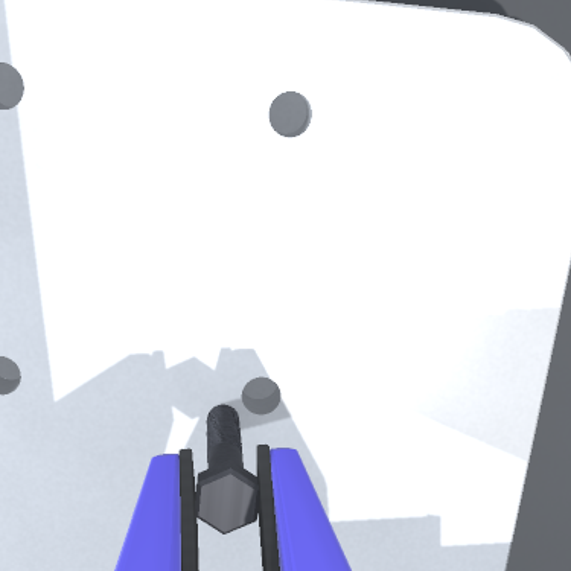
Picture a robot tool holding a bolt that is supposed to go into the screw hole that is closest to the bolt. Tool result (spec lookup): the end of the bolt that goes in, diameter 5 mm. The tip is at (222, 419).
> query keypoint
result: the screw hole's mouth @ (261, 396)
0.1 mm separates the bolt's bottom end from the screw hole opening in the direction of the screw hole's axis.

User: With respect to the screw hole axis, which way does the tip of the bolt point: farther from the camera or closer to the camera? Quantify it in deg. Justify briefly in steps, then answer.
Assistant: If it were straight, the bolt would be seen about 19° from end-on
It's seen about 19° from end-on
Its rear end leans 19 - 19 = 0°
Answer: 0°

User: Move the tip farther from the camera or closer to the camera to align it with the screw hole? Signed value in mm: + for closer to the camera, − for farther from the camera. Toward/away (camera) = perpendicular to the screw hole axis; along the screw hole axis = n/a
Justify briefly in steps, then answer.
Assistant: Tip at (222, 419), screw hole at (261, 396)
Gap along the axis ≈ 0.1 mm
Pushed straight in, it lands at (222, 418)
Its miss has a component of 18.4 px farther from the camera
Scale that way ≈ 6.31 px/mm
Offset = 18.4 / 6.31 = 2.9 mm
Answer: 2.9

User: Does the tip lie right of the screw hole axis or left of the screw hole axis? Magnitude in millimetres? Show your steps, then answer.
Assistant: Tip at (222, 419), screw hole at (261, 396)
Gap along the axis ≈ 0.1 mm
Pushed straight in, it lands at (222, 418)
Its miss has a component of 40.7 px left
Scale that way ≈ 6.61 px/mm
Offset = 40.7 / 6.61 = 6.2 mm
Answer: Left, 6.2 mm

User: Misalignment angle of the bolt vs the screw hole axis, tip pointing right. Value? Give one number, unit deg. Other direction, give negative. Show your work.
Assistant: Tip at (222, 419)
30 mm back along its center line: (227, 495)
If it were straight, that would be at (227, 495)
The difference has a component of 0.0 px right
At about 7.97 px/mm, that's 0.0 / 7.97 = 0.0 mm
Its rear end leans asin(0.0 / 30) = 0° that way
Answer: 0

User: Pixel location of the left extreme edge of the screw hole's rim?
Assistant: (241, 398)

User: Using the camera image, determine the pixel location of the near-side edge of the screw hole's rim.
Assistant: (259, 377)

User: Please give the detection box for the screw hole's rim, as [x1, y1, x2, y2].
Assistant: [241, 377, 280, 414]
